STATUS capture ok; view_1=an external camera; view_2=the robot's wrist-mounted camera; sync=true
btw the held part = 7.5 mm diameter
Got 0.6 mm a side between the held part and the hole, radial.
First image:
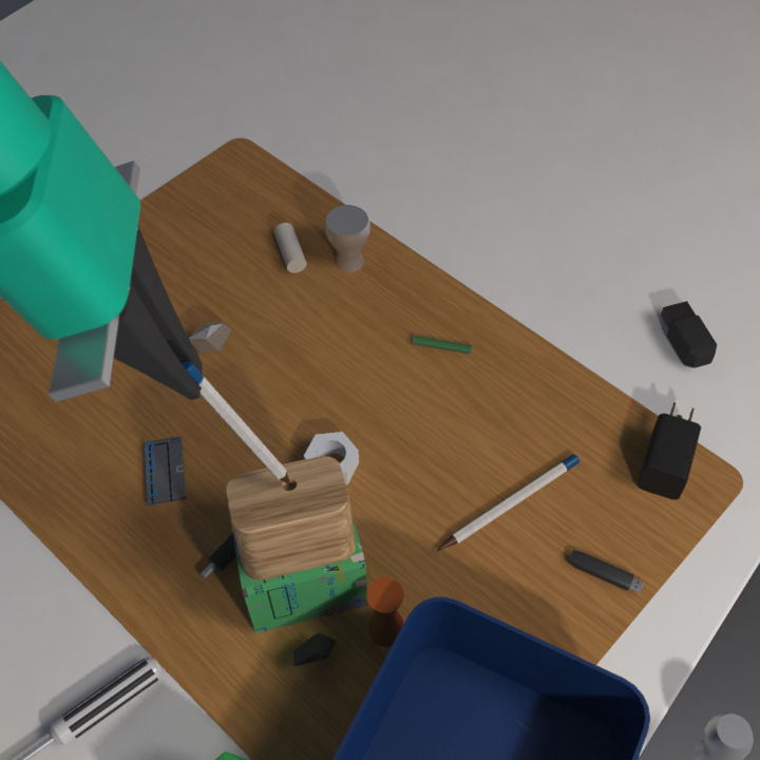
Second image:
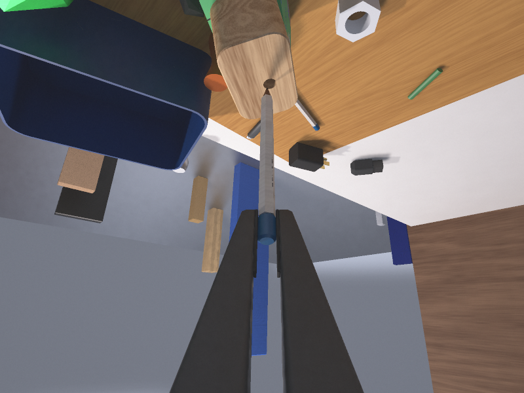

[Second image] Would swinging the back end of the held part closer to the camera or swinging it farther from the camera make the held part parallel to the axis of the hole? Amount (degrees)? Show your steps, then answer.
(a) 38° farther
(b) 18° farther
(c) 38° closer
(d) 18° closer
If it were straight, the held part would be seen about 46° from end-on
It's seen about 28° from end-on
Its back end leans 46 - 28 = 18° closer to the camera, so its leading end points farther from the camera
Answer: b
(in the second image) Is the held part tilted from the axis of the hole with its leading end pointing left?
No
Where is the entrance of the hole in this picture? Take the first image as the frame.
(289, 484)
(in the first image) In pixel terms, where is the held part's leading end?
(291, 485)
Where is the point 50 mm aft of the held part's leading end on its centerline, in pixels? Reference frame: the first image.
(251, 440)
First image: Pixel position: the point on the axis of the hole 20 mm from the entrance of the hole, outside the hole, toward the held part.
(284, 461)
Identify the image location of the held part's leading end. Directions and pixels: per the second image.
(267, 88)
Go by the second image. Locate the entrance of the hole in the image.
(269, 83)
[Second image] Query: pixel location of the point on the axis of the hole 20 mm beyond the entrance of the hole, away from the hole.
(275, 107)
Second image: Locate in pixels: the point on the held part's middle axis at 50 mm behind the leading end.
(267, 133)
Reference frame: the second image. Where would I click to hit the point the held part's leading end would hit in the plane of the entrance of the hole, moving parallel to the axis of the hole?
(266, 86)
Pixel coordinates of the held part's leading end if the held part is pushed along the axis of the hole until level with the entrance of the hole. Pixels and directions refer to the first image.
(291, 487)
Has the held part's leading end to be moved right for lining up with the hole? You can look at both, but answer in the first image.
No
